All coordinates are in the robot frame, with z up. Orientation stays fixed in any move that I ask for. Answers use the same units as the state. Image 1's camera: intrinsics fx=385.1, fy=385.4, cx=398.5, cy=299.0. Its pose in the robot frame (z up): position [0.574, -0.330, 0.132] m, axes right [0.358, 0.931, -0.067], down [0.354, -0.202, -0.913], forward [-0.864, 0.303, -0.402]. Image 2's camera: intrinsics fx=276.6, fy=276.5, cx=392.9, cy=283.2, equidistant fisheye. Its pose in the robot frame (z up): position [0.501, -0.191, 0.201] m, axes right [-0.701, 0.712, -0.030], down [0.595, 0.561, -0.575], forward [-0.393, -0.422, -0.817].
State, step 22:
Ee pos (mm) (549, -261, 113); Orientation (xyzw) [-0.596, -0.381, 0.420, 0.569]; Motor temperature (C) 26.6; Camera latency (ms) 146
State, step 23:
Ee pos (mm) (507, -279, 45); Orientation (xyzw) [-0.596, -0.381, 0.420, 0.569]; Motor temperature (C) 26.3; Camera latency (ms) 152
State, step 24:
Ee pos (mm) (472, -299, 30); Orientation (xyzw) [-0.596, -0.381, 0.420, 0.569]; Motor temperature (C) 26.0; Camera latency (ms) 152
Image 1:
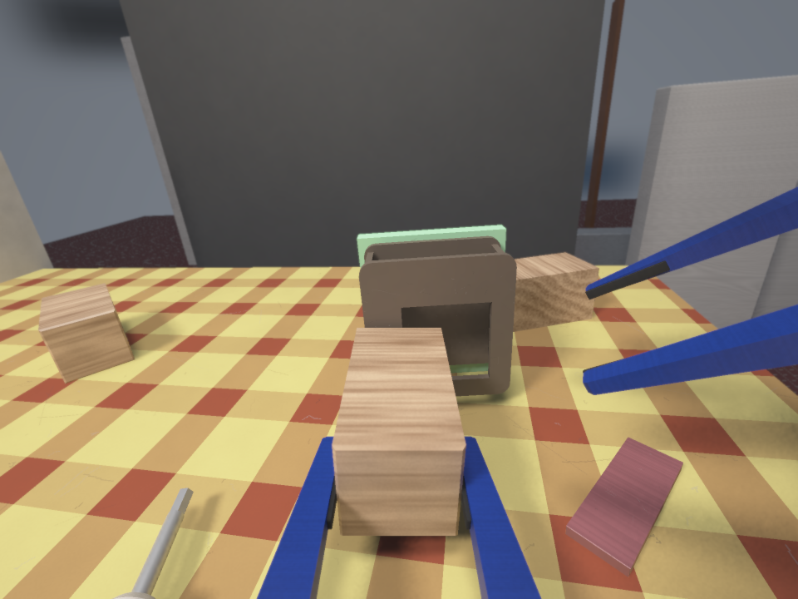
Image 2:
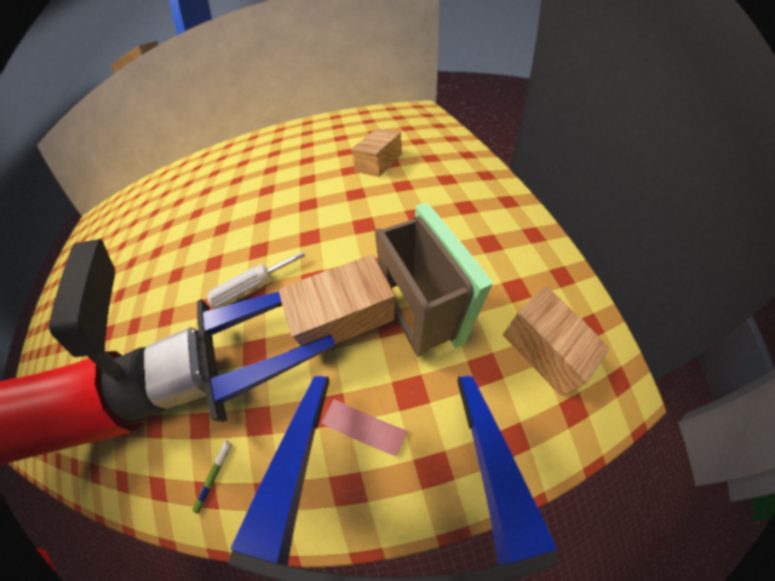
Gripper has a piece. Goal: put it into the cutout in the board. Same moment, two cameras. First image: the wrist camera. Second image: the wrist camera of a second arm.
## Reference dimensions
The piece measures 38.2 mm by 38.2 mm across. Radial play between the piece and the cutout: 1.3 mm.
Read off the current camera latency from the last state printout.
152 ms
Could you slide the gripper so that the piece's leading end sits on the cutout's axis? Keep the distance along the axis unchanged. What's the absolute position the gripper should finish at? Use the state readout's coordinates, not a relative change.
(480, -277, 37)
